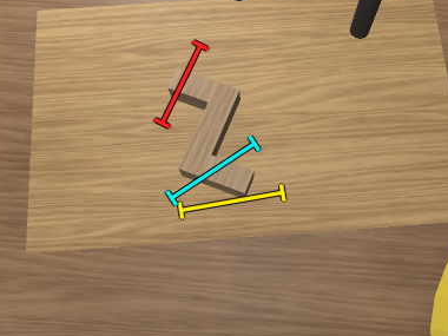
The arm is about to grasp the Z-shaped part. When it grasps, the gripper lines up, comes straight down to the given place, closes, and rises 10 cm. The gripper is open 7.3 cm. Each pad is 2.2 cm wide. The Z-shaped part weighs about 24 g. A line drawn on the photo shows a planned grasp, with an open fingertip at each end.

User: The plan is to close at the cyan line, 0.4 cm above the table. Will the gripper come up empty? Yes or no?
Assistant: No
